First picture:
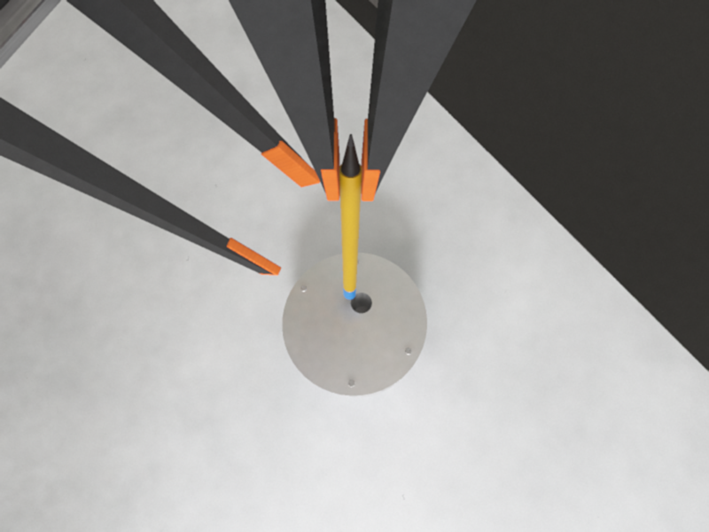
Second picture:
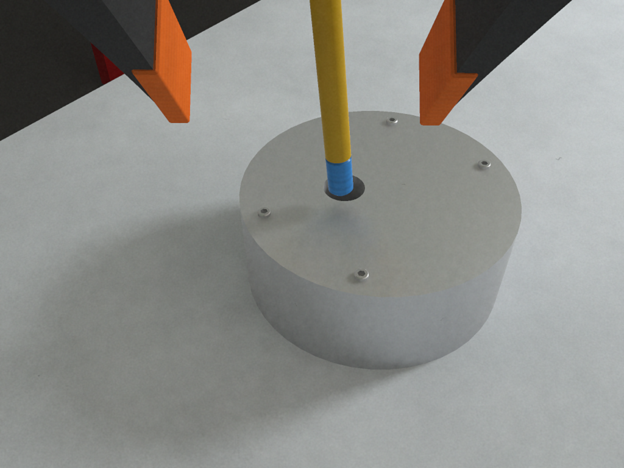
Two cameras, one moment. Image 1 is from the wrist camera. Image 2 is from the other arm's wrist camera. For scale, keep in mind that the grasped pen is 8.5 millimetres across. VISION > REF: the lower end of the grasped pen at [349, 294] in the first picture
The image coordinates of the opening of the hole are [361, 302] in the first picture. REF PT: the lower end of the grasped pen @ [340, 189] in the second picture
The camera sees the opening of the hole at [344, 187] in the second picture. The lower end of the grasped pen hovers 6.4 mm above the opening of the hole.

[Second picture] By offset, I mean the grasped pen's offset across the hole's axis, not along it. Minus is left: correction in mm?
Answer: 1 mm

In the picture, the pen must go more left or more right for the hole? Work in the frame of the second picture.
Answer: More right
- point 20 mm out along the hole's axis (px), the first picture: [360, 294]
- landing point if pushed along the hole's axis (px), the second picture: [340, 203]
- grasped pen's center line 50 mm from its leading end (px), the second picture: [329, 54]
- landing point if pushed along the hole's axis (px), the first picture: [350, 296]

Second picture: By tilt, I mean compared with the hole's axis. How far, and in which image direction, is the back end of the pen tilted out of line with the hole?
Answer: 5° to the left

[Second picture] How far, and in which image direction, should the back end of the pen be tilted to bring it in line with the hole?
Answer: 5° to the right

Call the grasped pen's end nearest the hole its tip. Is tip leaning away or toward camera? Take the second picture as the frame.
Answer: toward
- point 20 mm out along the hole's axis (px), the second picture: [345, 142]
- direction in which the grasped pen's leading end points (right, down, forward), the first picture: [-0.01, 0.43, 0.90]

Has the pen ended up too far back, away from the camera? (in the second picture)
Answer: No

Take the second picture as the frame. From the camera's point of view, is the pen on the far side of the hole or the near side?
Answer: The near side

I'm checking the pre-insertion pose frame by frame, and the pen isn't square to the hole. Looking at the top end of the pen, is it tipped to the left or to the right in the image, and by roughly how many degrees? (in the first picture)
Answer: To the right, about 4°
